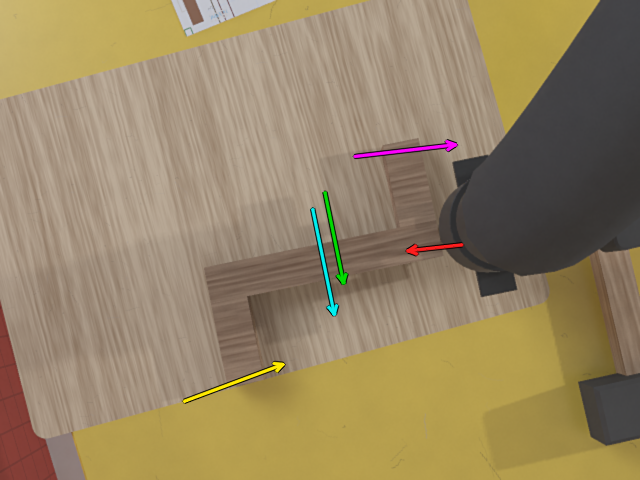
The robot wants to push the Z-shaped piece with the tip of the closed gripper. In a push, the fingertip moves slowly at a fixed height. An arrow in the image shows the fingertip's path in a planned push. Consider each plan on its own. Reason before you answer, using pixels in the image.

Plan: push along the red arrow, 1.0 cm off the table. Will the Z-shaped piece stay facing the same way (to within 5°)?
Center of mass: (323, 262)
Path: (461, 244) to (408, 250)
Looking along the push, its line passes 0.1 cm right of the center of mass.
That leaves almost no lever to turn it.
Answer: Yes

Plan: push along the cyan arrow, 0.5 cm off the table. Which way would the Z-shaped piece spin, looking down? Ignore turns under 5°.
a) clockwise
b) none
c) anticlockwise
Center of mass: (323, 262)
Path: (312, 209) to (334, 314)
The line of the push goes through the center of mass.
That leaves almost no lever to turn it.
Answer: b
